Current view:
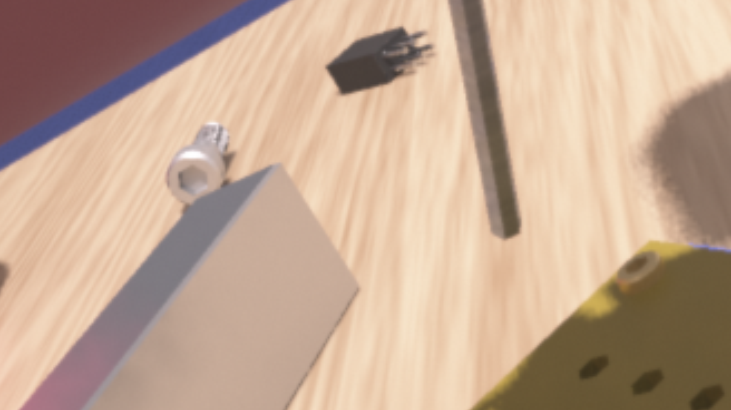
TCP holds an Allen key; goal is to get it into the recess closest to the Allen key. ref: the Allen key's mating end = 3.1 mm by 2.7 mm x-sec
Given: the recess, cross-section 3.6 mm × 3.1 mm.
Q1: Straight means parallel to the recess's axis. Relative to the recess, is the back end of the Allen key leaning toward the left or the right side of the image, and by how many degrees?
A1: Toward the right side, 15 degrees

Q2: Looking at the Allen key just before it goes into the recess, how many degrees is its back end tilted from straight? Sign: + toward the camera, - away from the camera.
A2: +30°
